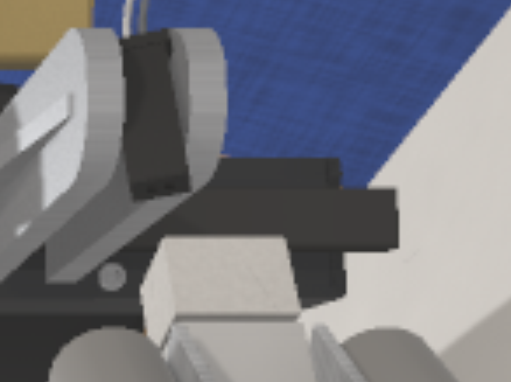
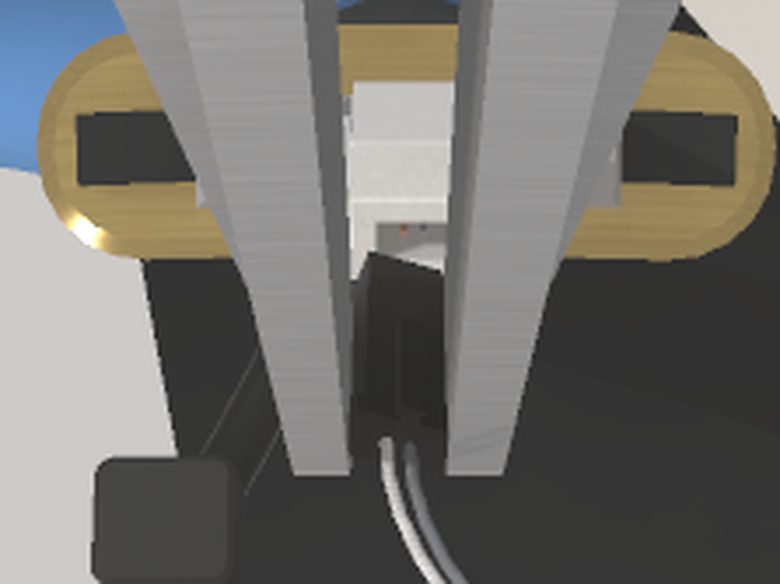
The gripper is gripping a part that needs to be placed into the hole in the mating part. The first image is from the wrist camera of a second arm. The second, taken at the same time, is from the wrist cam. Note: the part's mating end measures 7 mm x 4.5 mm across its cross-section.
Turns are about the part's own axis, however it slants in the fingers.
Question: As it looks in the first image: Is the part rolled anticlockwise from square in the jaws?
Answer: yes

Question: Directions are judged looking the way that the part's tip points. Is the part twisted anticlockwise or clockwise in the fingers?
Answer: clockwise

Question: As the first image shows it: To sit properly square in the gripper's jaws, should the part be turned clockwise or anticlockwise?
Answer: clockwise

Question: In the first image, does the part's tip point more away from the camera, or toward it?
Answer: toward

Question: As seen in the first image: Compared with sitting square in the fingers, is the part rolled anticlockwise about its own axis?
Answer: yes
